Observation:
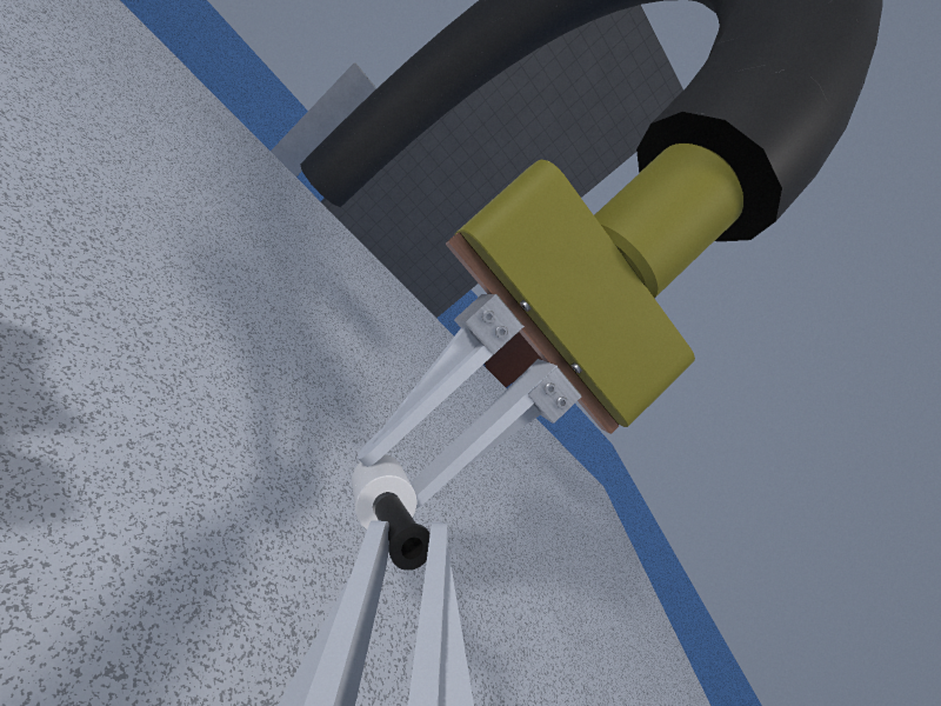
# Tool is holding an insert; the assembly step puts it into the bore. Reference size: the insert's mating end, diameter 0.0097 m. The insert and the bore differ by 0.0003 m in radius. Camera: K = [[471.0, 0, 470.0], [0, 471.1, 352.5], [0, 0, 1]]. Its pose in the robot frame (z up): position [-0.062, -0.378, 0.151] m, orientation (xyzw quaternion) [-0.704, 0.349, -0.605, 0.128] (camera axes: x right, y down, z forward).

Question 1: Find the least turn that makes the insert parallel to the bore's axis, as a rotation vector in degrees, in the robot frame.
[-2, -4, -4]
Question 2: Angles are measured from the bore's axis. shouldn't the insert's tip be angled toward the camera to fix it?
no
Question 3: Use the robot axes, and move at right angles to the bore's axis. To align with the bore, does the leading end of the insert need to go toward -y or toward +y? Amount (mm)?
-y, 1 mm
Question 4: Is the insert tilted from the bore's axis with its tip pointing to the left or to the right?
left
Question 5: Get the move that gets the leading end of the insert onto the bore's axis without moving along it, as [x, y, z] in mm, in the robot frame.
[-0.5, -1.5, -1.0]
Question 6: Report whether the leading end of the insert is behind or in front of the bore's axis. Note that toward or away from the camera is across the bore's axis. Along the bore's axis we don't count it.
in front
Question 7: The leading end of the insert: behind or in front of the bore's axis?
in front
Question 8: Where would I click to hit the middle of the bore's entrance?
(386, 505)
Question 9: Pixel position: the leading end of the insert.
(389, 509)
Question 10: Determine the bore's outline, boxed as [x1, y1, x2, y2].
[372, 492, 400, 519]
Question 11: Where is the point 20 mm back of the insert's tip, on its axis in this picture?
(403, 533)
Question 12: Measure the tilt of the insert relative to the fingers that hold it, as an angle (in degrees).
25.8°
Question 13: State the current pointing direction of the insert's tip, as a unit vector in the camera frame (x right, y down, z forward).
[-0.38, -0.07, 0.92]
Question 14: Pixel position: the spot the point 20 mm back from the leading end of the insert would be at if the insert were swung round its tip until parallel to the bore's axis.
(397, 533)
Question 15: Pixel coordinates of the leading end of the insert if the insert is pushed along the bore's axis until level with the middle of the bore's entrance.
(386, 501)
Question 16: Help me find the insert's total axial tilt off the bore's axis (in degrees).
5.7°
